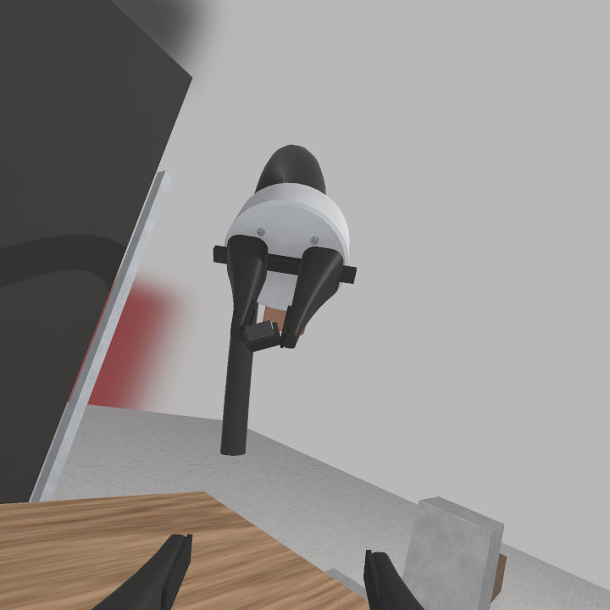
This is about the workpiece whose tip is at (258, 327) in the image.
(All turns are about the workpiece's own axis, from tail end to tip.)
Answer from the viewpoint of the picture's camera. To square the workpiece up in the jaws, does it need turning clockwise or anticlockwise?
clockwise

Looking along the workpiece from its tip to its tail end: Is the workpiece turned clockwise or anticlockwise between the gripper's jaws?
anticlockwise
